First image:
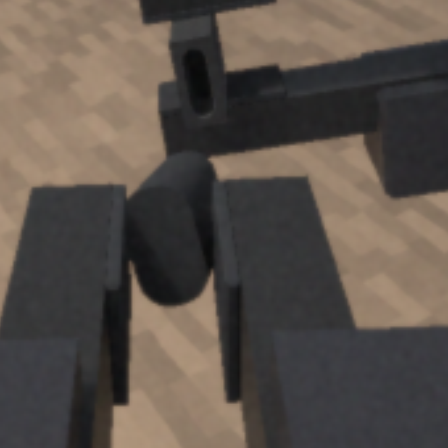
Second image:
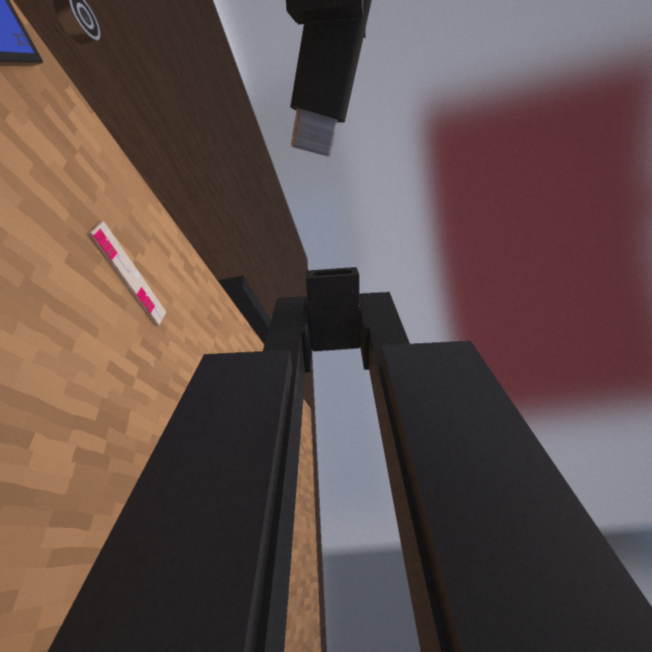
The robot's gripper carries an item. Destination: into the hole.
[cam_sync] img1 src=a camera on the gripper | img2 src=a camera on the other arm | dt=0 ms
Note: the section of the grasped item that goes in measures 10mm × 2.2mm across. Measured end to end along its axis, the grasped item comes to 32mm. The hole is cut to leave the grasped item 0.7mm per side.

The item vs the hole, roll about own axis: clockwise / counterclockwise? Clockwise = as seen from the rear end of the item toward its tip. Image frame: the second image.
counterclockwise

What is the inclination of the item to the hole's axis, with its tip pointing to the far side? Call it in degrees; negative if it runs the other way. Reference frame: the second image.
-4

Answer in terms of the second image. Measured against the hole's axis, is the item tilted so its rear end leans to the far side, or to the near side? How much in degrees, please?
far side, 4°

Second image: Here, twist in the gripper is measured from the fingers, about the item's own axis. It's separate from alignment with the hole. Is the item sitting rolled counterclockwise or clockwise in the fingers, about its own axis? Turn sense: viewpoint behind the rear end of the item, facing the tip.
counterclockwise

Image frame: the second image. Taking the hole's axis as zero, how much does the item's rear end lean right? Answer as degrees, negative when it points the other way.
17
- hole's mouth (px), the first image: [198, 83]
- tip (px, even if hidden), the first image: [200, 190]
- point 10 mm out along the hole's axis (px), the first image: [198, 107]
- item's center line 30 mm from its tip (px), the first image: [167, 242]
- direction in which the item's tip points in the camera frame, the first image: [0.19, -0.25, 0.95]
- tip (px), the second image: [310, 151]
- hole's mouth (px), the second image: [331, 272]
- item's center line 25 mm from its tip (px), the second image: [334, 26]
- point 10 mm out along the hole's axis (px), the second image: [329, 237]
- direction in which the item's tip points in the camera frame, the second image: [-0.23, 0.90, 0.38]
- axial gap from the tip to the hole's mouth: 31.0 mm
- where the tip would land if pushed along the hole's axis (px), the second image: [319, 273]
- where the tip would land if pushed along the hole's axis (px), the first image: [202, 104]
